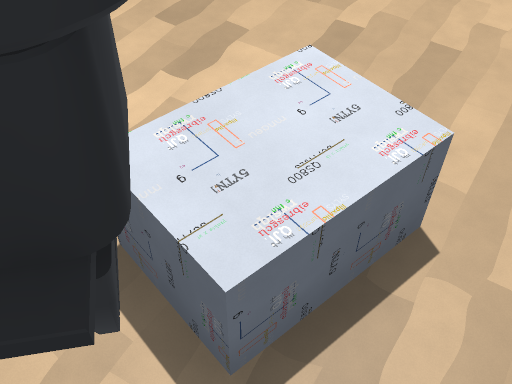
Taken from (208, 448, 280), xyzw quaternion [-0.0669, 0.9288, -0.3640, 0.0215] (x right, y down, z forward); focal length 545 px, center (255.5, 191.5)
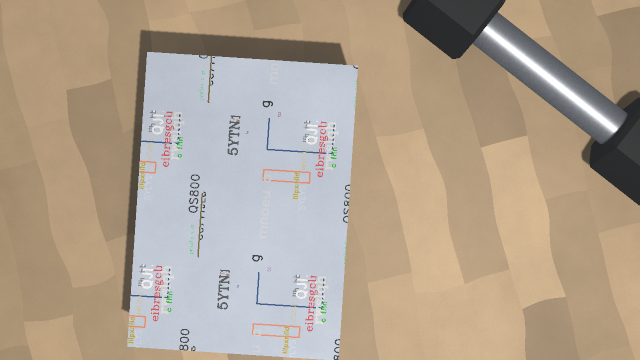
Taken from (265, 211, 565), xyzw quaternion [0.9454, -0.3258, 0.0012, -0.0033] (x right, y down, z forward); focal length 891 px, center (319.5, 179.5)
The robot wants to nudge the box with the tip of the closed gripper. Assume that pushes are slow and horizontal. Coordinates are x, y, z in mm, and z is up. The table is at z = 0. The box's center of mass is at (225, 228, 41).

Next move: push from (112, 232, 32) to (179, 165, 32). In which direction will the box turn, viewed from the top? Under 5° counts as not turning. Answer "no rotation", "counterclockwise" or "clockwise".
counterclockwise
